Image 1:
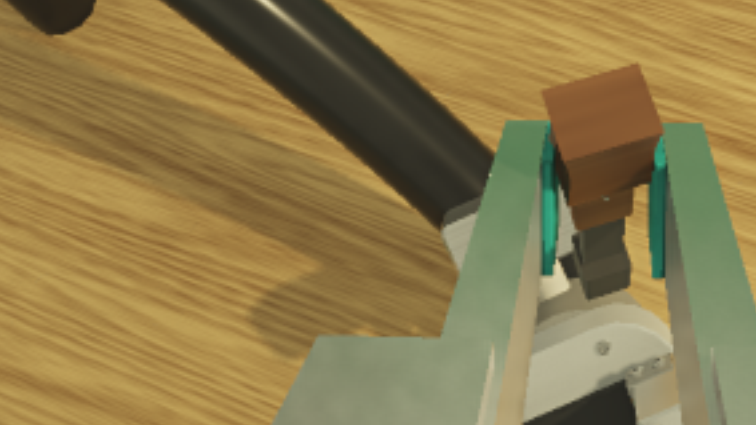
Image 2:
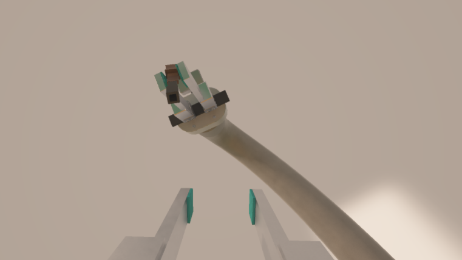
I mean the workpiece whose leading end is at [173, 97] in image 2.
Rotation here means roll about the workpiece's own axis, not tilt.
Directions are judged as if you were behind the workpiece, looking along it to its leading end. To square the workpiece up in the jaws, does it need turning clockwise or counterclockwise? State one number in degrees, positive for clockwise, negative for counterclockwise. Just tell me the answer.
18
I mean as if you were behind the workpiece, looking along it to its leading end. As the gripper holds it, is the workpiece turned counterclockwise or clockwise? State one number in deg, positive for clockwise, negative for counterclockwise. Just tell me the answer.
-18
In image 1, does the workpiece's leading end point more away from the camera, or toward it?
away
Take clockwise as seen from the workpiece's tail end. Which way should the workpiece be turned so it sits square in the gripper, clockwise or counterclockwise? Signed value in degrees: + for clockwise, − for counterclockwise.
18
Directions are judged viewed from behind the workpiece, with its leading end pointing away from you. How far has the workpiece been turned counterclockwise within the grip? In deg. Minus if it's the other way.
18
